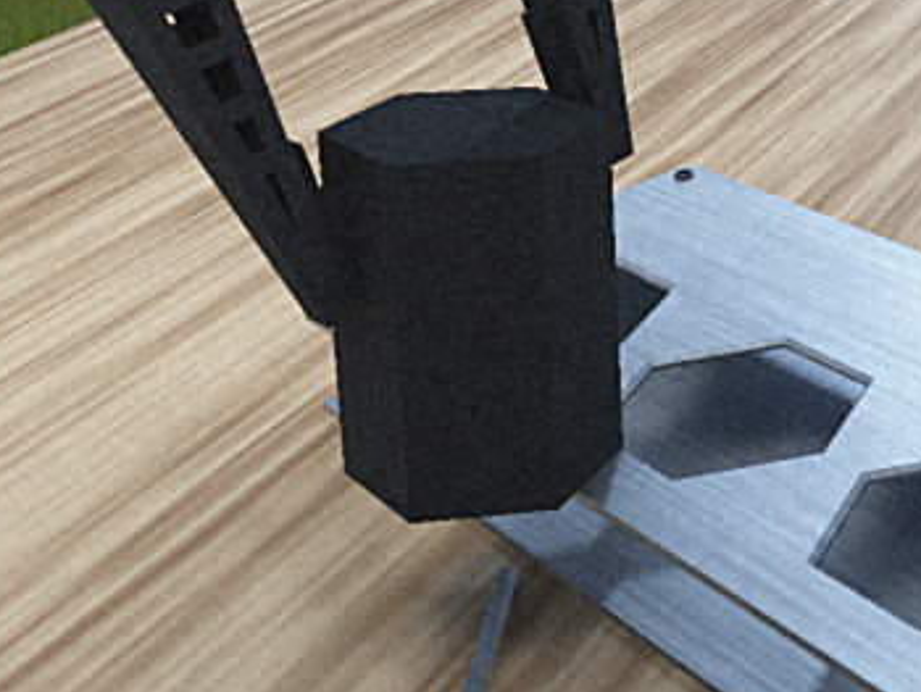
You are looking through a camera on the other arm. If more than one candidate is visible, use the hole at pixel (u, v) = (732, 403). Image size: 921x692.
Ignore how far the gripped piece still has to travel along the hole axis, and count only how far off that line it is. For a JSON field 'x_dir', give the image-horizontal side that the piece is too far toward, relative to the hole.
left

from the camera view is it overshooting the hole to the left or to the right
to the left

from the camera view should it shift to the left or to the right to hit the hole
to the right

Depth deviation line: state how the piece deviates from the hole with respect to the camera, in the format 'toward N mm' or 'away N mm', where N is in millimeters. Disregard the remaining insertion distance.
toward 7 mm

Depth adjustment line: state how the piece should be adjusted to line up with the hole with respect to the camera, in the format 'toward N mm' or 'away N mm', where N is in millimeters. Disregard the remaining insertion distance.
away 7 mm

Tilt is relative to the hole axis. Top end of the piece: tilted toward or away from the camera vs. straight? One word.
away

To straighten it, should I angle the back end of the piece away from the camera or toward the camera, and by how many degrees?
Toward the camera, 3 degrees

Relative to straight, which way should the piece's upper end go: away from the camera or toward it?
Its upper end should go toward the camera.

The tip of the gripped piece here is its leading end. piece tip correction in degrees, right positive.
6
